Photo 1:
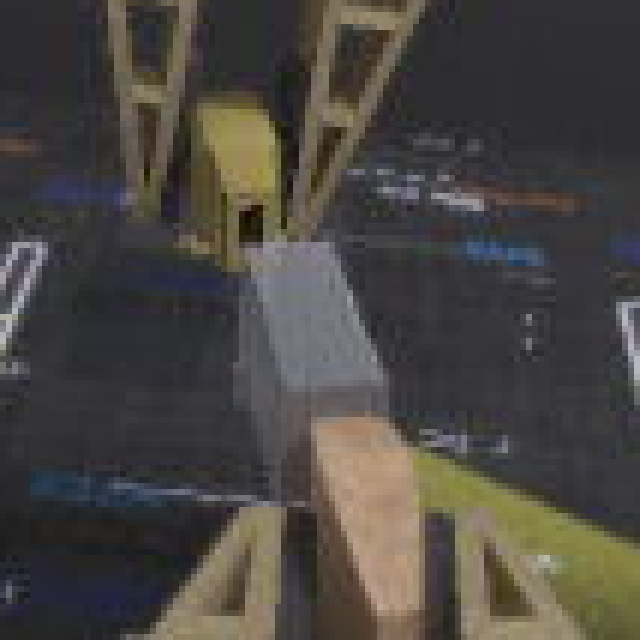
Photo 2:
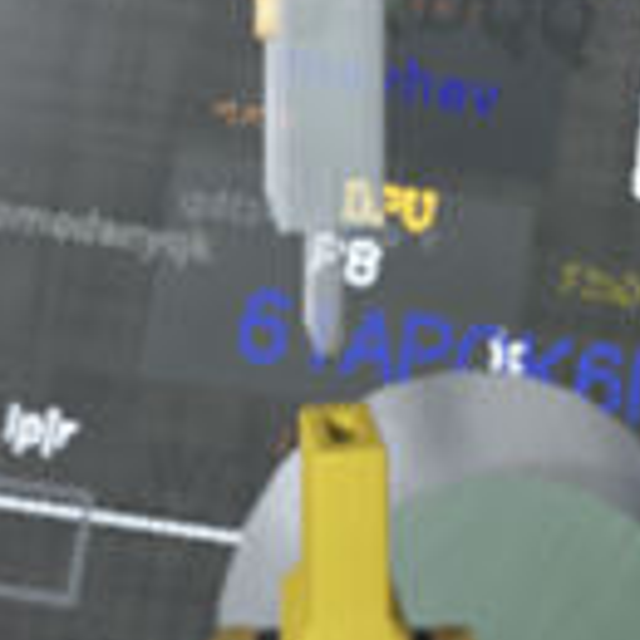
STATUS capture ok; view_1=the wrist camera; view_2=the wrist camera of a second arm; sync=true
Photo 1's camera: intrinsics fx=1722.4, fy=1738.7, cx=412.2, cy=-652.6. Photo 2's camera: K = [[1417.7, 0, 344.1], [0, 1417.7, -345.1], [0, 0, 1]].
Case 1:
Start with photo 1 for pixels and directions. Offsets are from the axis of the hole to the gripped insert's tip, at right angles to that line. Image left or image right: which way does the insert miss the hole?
Image right
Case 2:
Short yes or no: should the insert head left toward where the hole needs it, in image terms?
Yes
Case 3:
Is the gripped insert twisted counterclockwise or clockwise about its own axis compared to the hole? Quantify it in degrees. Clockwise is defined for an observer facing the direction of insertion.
Hard to tell from this view: probably between 20° clockwise and 8° counterclockwise. A closer look or another angle would help.
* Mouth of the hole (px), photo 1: (251, 230)
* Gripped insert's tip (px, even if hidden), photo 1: (271, 256)
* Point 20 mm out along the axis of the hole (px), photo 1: (277, 313)
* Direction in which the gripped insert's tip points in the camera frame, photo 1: [-0.20, 0.14, 0.97]
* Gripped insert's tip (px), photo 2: (324, 346)
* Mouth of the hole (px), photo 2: (342, 427)
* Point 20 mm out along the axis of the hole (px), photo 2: (340, 151)
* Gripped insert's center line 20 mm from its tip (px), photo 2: (323, 72)
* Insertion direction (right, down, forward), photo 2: [0.01, 1.00, -0.05]
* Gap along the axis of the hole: 6 mm
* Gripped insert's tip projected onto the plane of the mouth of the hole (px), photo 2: (324, 425)
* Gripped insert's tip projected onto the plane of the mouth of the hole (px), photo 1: (264, 234)
